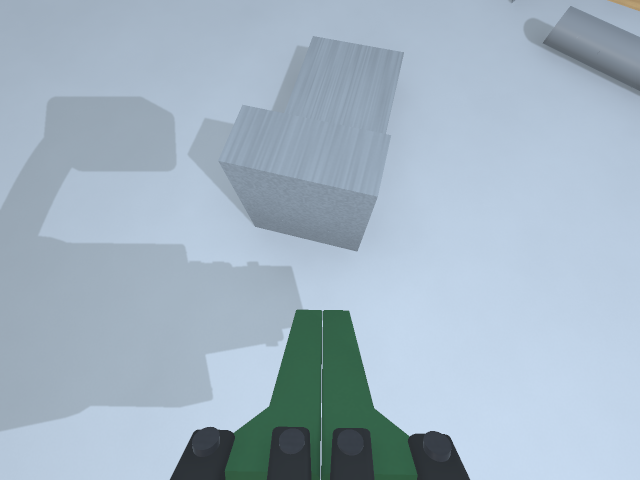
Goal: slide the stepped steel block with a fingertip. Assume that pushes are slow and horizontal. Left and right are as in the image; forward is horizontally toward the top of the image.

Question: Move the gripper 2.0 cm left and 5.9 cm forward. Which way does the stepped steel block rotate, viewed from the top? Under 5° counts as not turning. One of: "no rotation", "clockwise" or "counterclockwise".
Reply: clockwise

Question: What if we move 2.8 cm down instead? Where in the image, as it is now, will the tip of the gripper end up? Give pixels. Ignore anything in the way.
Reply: (322, 340)

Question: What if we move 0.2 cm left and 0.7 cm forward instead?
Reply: (315, 319)

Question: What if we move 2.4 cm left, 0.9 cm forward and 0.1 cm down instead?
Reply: (257, 312)

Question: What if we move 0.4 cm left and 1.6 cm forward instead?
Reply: (312, 292)
